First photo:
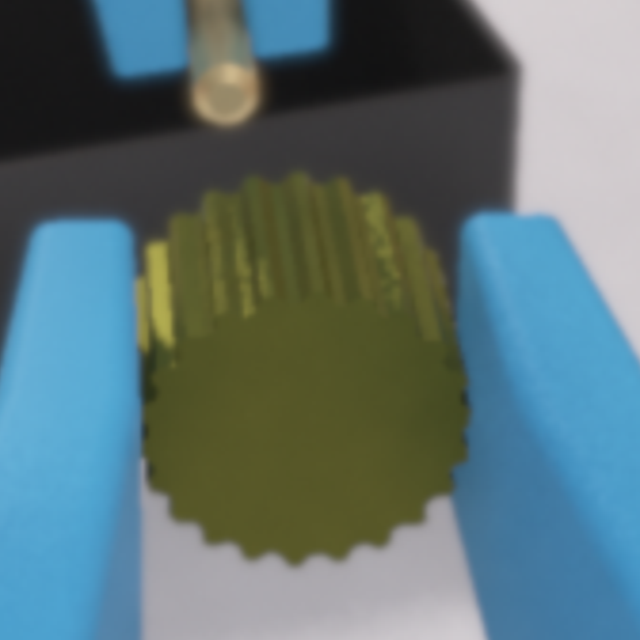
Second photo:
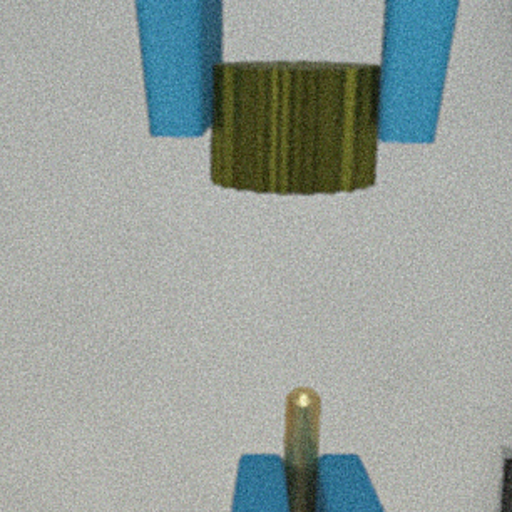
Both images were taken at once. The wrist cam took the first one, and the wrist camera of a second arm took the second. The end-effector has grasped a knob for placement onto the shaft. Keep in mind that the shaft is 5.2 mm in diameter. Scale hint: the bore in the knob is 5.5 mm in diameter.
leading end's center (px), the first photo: x=286, y=307
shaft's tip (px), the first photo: x=226, y=99
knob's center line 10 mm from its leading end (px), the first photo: x=299, y=389
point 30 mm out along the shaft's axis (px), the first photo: x=250, y=275
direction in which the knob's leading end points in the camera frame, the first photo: [-0.03, -0.49, 0.87]
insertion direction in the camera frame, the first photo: [-0.02, -0.43, 0.90]
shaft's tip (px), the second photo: x=303, y=390
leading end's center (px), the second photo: x=292, y=181
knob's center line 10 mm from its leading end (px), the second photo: x=295, y=104
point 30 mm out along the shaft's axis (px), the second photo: x=311, y=181
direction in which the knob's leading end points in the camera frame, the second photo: [0.00, 0.94, 0.35]
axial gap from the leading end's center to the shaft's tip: 29.2 mm
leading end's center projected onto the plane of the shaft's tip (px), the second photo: x=286, y=381
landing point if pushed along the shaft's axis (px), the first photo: x=258, y=132

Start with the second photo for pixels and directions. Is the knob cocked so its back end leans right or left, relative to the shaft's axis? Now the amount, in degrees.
0°

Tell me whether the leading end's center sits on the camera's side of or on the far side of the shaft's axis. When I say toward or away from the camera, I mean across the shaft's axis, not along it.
far side

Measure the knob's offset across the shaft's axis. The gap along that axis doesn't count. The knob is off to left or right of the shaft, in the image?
Left

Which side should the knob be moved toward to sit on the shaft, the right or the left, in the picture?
right

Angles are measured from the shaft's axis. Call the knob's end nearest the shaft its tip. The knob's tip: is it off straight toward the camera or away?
Toward, by 4°.

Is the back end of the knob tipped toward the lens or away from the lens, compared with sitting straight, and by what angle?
Away from the lens, 4°

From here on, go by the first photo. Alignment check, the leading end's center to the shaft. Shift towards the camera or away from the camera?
towards

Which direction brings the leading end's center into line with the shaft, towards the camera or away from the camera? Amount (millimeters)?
3.3 mm towards
